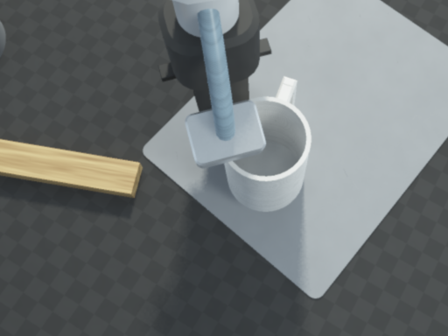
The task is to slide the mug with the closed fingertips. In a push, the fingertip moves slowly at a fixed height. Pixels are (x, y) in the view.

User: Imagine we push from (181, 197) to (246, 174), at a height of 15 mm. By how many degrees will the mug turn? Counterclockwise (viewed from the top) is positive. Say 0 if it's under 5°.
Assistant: 0
